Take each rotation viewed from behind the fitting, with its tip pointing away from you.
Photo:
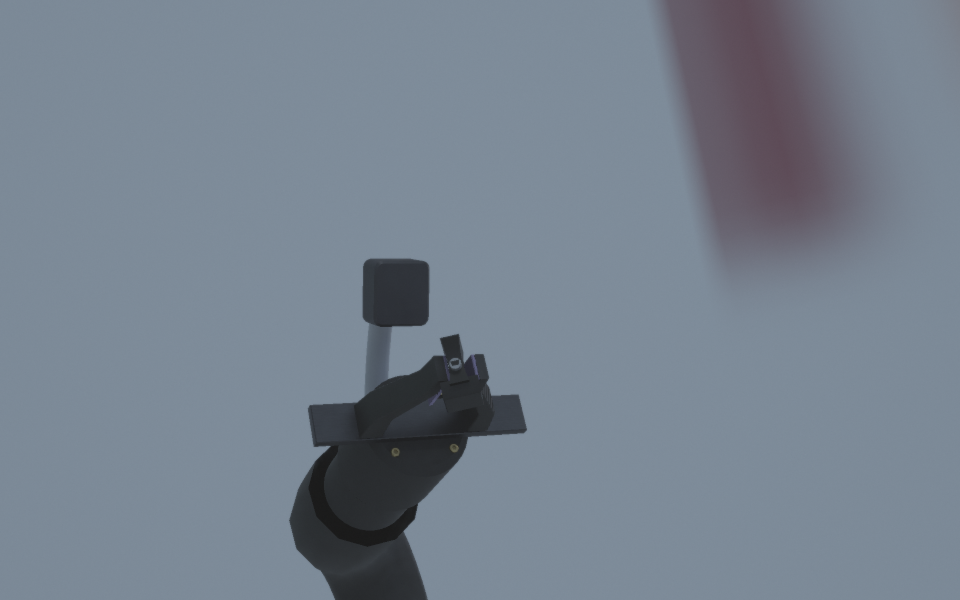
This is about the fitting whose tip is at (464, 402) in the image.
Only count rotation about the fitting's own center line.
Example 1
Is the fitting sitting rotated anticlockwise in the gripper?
No
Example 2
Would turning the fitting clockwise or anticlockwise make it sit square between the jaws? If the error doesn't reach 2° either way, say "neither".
Anticlockwise
